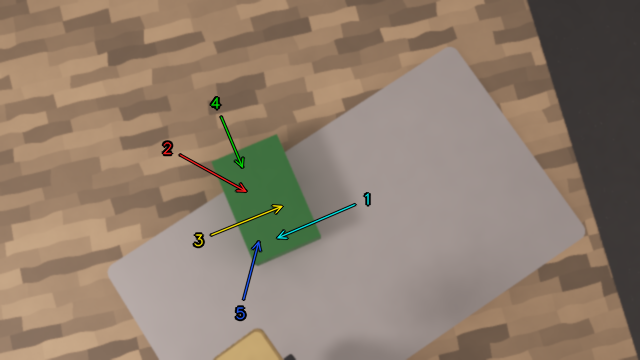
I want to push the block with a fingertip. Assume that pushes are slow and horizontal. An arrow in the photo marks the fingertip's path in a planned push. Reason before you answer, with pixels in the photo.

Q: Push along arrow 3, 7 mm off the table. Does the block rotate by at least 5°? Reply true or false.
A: Center of mass: (267, 201)
Path: (211, 235) to (281, 206)
Looking along the push, its line passes 8 mm right of the center of mass.
Pushing on the right turns it counterclockwise.
Answer: true
